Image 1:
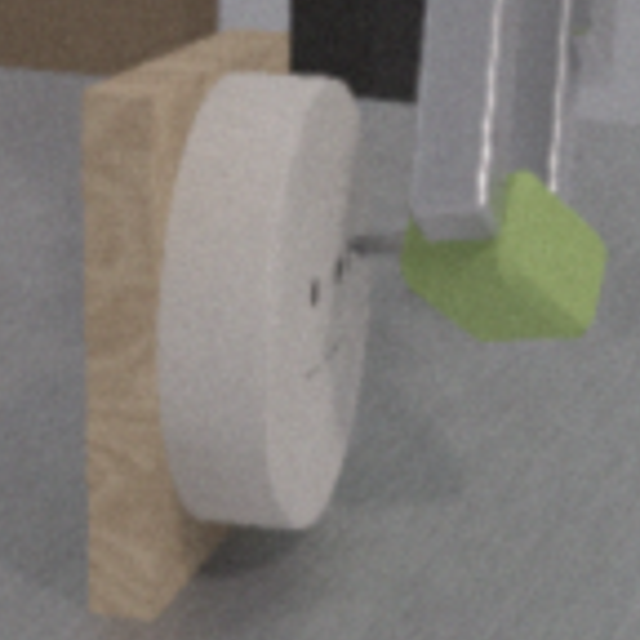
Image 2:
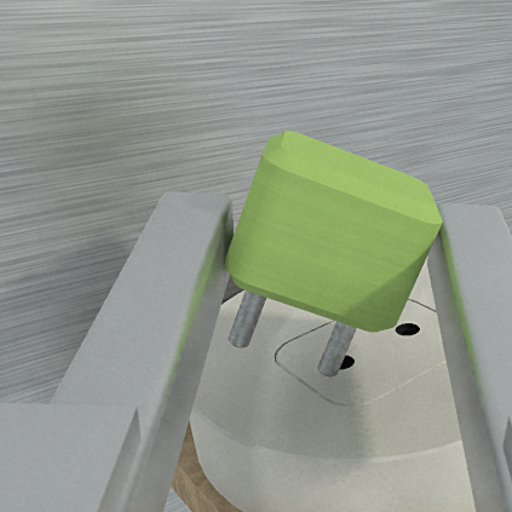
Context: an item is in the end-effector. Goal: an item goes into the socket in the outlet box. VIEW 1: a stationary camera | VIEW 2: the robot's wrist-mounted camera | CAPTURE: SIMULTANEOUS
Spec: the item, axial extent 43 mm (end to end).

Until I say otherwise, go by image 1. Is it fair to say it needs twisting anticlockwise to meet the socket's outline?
Yes
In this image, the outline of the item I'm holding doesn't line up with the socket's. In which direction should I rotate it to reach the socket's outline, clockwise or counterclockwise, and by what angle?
Counterclockwise, 37°.
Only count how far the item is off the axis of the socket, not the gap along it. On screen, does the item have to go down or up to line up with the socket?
Down
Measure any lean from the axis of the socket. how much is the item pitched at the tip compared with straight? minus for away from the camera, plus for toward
-26°
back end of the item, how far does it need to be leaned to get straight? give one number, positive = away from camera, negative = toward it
+26°
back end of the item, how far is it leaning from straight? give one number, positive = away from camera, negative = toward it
-26°
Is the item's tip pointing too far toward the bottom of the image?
Yes
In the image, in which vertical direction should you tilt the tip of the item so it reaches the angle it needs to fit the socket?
Up
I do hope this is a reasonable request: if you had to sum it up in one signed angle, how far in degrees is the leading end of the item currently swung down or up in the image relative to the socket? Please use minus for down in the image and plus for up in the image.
-6°
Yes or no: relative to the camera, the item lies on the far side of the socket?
Yes
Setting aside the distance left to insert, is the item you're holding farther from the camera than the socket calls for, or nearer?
Farther
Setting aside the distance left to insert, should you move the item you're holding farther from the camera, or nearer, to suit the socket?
Nearer
